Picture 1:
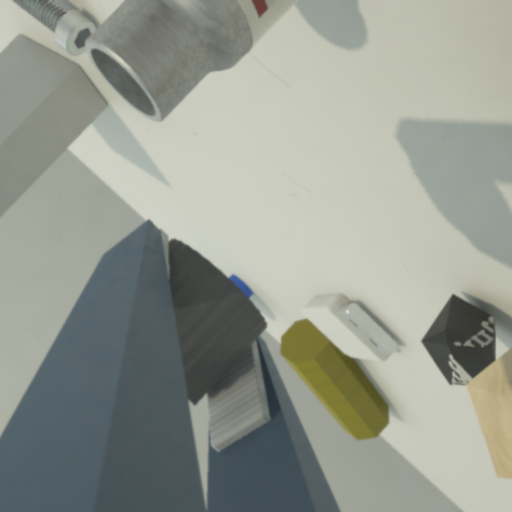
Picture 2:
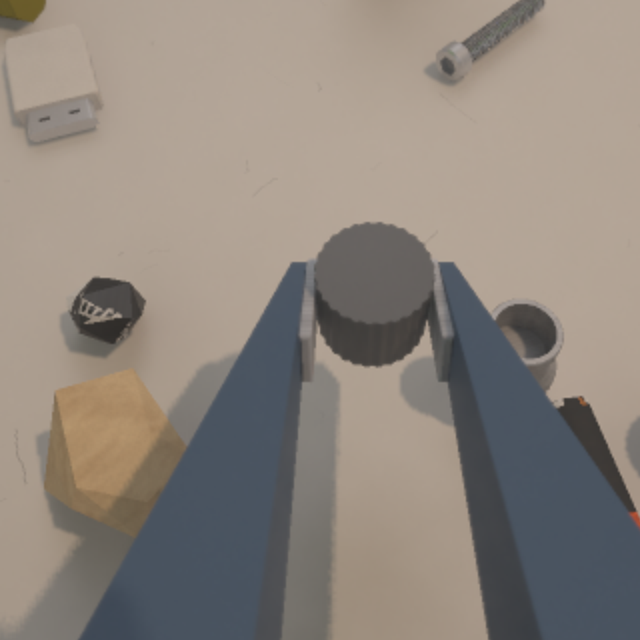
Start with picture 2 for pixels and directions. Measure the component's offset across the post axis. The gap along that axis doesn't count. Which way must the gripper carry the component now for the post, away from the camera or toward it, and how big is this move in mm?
Away from the camera, 13.0 mm.
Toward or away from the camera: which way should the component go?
Away from the camera
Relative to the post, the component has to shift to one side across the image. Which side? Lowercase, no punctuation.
right
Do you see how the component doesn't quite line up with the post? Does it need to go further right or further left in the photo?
It needs to go further right.
